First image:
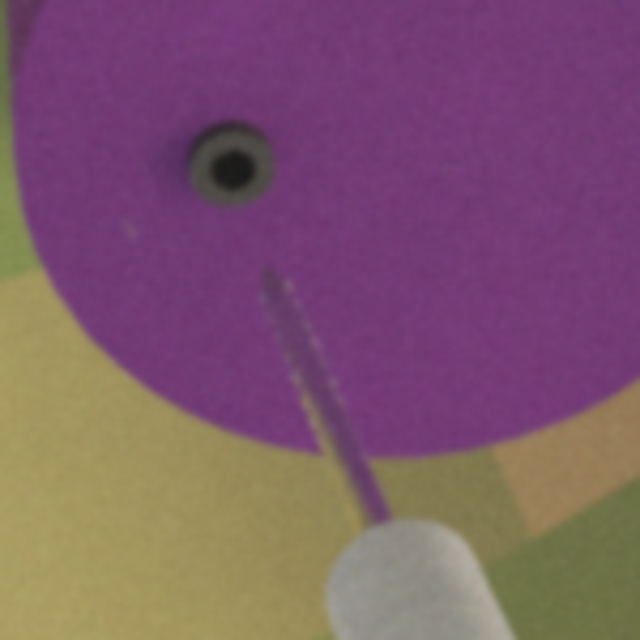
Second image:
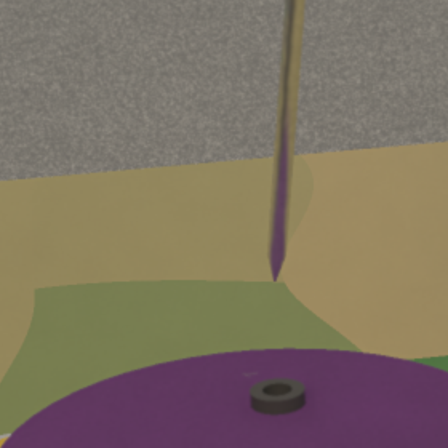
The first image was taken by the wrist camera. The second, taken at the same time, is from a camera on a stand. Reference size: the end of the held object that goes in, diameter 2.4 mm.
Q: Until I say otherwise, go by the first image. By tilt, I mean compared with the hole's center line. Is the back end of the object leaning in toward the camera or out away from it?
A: toward
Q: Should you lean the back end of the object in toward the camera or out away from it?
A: away
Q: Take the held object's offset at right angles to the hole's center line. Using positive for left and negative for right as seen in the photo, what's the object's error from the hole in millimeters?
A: -1.0 mm
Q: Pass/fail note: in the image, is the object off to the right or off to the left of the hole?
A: Off to the right
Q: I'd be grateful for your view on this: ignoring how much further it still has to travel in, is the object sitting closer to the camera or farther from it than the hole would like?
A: closer
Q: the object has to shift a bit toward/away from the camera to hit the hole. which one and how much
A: away, 0.7 mm
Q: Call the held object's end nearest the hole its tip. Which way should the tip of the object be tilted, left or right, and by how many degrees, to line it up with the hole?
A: Right, 5 degrees
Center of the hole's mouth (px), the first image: (232, 170)
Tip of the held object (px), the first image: (266, 269)
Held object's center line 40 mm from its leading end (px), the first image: (396, 576)
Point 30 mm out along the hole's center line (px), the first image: (281, 411)
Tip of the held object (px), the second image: (274, 280)
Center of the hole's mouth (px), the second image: (277, 389)
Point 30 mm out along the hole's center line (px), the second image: (262, 161)
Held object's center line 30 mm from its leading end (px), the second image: (291, 56)
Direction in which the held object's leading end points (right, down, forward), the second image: [-0.06, 0.94, 0.33]
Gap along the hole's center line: 14.8 mm
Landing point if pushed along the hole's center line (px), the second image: (282, 392)
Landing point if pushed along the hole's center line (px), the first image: (243, 160)
